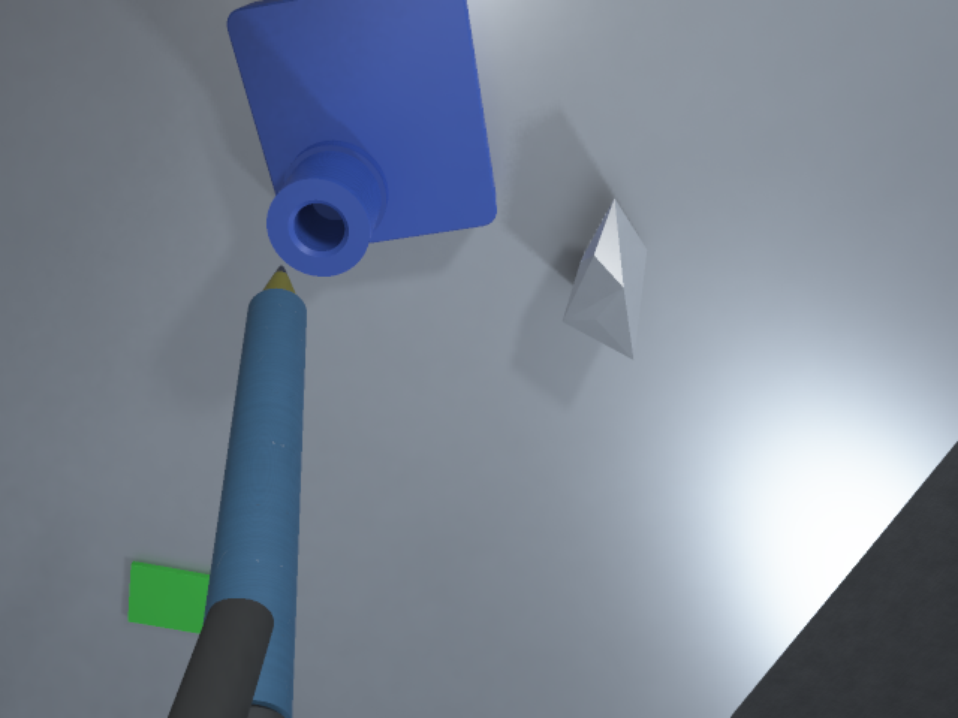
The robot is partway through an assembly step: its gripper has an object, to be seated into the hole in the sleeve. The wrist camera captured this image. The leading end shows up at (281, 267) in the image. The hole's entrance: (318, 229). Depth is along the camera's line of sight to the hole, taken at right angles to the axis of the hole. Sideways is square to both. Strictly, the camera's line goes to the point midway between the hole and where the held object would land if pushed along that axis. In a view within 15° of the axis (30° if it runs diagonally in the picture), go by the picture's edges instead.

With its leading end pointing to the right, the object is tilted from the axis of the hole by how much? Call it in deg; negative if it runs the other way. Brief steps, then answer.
Leading end at (281, 267)
50 mm back along its center line: (271, 377)
If it were straight, that would be at (234, 353)
The difference has a component of 44.6 px to the right
At about 4.49 px/mm, that's 44.6 / 4.49 = 9.9 mm
Its tail end leans asin(9.9 / 50) = 11° that way, so its leading end points to the left
Answer: -11
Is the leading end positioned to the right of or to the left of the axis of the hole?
left
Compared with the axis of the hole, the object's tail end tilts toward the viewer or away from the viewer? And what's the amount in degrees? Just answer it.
2° away
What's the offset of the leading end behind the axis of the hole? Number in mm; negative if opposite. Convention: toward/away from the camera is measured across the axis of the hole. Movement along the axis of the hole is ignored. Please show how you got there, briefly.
Leading end at (281, 267), hole at (318, 229)
Gap along the axis ≈ 40.4 mm
Pushed straight in, it lands at (308, 219)
Its miss has a component of 4.0 px toward the viewer
Scale that way ≈ 2.82 px/mm
Offset = 4.0 / 2.82 = 1.4 mm
Answer: -1.4
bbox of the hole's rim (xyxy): [293, 204, 343, 253]
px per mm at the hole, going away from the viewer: 2.8
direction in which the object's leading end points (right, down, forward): [-0.15, -0.60, 0.79]
